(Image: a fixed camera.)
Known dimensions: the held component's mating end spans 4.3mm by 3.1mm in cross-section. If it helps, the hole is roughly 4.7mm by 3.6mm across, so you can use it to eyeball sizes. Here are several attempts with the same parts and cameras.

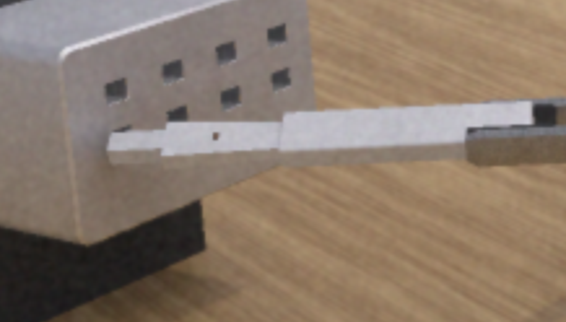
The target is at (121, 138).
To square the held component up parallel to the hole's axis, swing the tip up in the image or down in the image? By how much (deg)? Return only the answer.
13° up
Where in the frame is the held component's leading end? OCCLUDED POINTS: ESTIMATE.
(110, 148)
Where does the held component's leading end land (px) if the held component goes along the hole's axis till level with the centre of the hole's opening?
(103, 147)
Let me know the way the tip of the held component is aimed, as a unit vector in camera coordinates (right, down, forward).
[-1.00, 0.05, -0.04]

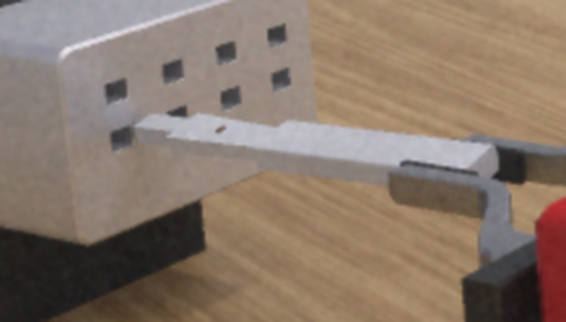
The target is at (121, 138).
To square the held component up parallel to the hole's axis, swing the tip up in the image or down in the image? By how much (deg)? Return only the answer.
2° up
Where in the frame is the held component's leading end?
(144, 128)
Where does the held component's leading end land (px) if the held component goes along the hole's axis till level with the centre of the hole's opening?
(139, 127)
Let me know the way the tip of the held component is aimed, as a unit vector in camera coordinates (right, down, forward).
[-0.87, -0.07, 0.49]

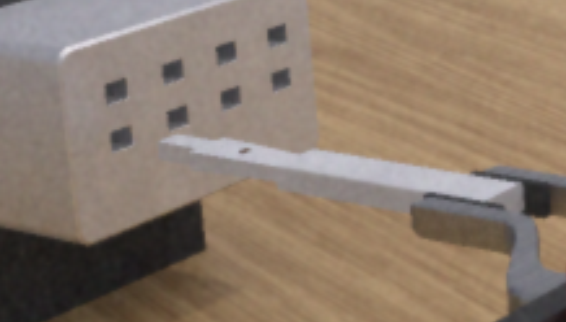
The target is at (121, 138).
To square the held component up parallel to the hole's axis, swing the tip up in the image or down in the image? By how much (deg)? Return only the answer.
0°
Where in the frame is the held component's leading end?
(167, 146)
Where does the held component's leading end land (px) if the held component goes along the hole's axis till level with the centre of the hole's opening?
(121, 138)
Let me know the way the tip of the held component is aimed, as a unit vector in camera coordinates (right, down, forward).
[-0.85, -0.09, 0.51]
